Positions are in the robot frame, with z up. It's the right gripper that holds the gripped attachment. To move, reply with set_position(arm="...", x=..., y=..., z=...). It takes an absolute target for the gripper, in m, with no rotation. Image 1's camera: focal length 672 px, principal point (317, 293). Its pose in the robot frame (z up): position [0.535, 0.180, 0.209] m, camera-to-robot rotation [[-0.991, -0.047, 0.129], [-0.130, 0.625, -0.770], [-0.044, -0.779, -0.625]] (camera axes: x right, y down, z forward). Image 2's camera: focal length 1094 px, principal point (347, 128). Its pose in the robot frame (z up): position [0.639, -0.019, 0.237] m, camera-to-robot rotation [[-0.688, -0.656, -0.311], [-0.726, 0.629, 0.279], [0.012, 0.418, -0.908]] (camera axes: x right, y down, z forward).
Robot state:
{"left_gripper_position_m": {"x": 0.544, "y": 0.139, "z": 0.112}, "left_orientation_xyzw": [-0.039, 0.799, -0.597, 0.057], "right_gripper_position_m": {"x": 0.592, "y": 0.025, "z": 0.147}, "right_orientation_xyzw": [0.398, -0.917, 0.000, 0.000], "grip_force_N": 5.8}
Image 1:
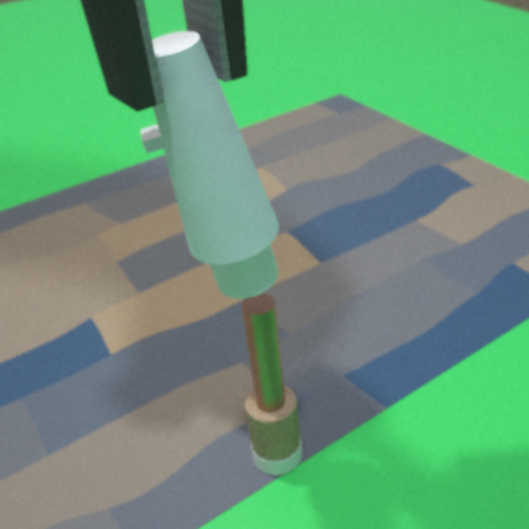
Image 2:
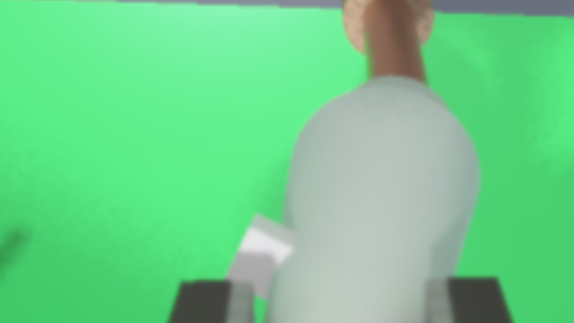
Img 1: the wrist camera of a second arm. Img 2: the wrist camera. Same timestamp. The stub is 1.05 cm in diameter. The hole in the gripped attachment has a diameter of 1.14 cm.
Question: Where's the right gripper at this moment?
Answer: {"x": 0.592, "y": 0.025, "z": 0.147}
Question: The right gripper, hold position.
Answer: set_position(arm="right", x=0.592, y=0.025, z=0.147)
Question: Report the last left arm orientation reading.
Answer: [-0.039, 0.799, -0.597, 0.057]
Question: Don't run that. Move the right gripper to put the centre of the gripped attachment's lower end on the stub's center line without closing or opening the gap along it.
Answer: set_position(arm="right", x=0.590, y=0.024, z=0.147)
